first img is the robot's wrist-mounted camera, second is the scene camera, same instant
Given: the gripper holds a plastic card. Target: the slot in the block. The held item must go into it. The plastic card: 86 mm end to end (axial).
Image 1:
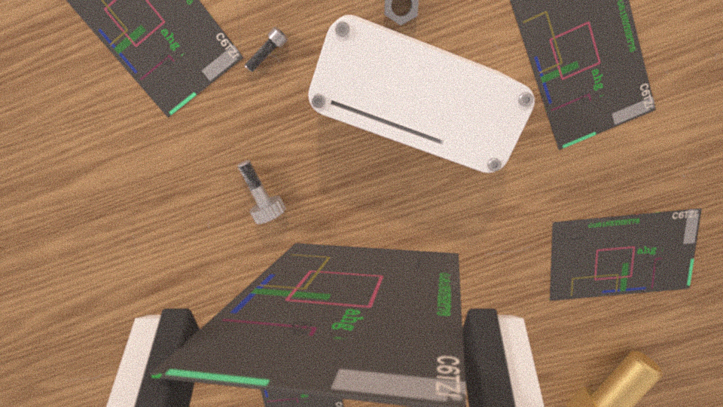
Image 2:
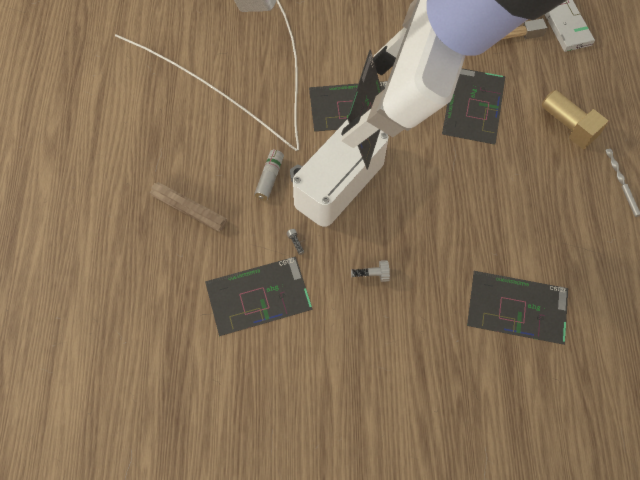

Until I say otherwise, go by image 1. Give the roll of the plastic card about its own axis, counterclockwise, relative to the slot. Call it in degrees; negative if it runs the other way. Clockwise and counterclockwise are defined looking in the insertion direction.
20.0

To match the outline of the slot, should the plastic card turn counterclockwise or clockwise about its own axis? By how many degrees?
Clockwise, 20.0 degrees

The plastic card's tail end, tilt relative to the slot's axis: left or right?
Left

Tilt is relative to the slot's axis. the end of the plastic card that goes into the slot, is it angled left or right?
right

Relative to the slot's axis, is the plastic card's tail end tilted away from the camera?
No

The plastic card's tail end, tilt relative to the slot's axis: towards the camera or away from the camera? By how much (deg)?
Towards, 11.8 degrees

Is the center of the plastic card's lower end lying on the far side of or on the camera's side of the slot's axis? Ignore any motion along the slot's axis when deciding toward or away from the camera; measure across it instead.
Far side

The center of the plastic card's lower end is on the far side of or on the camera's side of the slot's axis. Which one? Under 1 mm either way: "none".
Far side

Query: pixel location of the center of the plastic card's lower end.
(375, 249)

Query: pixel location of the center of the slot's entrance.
(387, 122)

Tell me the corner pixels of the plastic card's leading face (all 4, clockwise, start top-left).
(299, 243), (454, 252), (454, 255), (299, 245)

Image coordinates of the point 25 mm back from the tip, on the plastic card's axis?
(362, 273)

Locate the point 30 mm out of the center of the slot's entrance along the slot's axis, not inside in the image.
(391, 139)

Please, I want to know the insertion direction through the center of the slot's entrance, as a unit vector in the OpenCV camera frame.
[0.00, -0.37, 0.93]

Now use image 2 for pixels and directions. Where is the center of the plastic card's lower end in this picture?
(377, 139)

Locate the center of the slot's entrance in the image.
(347, 174)

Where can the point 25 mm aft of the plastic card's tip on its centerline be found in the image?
(372, 124)

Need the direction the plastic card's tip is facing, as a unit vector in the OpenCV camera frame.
[0.22, 0.32, 0.92]

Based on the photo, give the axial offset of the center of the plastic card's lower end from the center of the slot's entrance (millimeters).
81.2 mm

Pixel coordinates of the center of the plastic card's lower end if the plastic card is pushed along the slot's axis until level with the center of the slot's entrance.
(369, 189)

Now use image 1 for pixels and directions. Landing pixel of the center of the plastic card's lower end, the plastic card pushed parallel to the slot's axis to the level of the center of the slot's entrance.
(370, 171)
